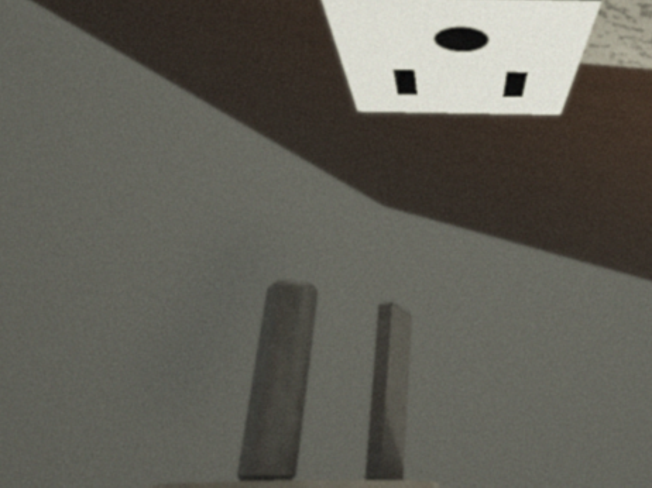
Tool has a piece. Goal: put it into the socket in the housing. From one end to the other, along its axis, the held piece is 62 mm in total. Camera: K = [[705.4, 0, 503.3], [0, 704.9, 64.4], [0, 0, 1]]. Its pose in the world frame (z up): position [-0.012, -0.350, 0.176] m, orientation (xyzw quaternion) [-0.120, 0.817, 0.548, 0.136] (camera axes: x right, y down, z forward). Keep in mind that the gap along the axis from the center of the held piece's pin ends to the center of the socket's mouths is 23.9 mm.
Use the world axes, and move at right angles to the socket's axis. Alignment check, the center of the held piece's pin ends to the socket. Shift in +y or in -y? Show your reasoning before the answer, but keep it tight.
Move right ≈ 13.2 mm, along [-0.93, 0.11, -0.35]
Move away from the camera ≈ -8.0 mm, along [0.08, 0.99, 0.11]
y: 13.2 × 0.11 + -8.0 × 0.99 = -6.5 mm
So: -y
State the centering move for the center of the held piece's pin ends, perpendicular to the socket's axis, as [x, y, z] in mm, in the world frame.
[-12.9, -6.5, -5.5]
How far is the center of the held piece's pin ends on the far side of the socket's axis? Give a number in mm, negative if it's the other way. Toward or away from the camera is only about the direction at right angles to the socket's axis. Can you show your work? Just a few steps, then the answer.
Tip at (320, 299), socket at (460, 64)
Gap along the axis ≈ 23.9 mm
Pushed straight in, it lands at (341, 87)
Its miss has a component of 29.6 px away from the camera
Scale that way ≈ 3.67 px/mm
Offset = 29.6 / 3.67 = 8.1 mm
So: 8.1
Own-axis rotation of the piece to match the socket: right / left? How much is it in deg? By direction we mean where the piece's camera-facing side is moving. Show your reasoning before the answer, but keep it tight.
Across its tip, its midline runs from (256, 304) to (385, 294)
Matched to the socket, that would run from (249, 299) to (389, 299)
So it's rolled about 16° left
So: right, 16 deg
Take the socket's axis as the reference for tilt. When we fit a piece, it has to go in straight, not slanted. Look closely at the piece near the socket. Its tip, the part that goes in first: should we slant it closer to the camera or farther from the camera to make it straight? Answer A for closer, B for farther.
A
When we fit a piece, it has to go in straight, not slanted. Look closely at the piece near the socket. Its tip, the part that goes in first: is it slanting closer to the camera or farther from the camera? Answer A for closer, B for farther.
B
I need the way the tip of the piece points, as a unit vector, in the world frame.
[0.35, 0.18, -0.92]
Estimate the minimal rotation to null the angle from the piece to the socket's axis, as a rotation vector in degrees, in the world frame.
[-6, 0, -2]
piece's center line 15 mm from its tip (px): (299, 467)
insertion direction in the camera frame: [-0.01, -0.90, 0.44]
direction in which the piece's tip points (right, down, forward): [-0.01, -0.85, 0.53]
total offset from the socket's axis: 15.5 mm
